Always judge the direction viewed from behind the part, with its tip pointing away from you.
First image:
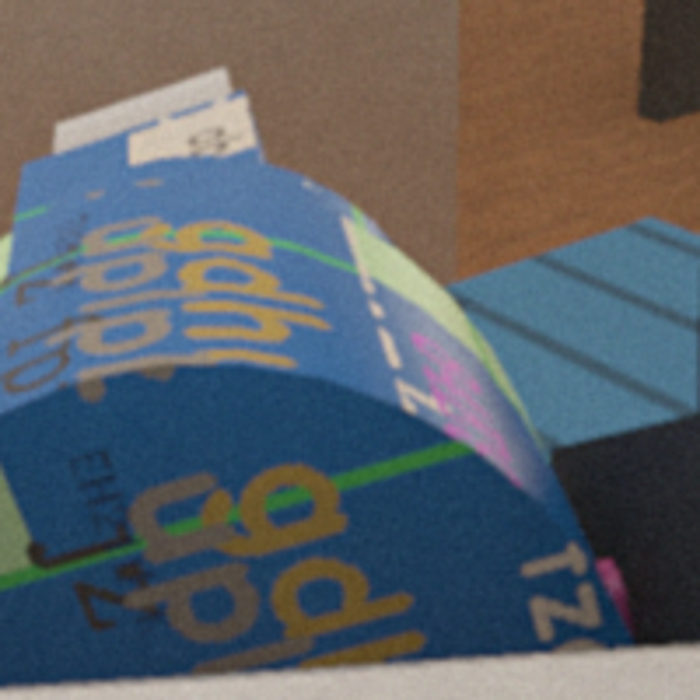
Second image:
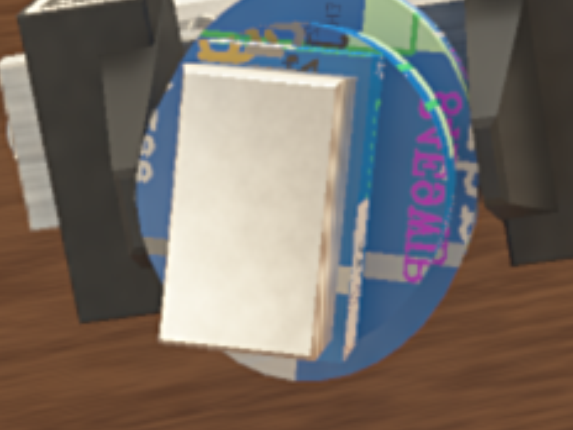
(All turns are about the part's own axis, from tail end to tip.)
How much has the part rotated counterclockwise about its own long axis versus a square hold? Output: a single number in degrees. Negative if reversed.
13.9
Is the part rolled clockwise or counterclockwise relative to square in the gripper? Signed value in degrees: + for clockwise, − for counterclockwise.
-13.9
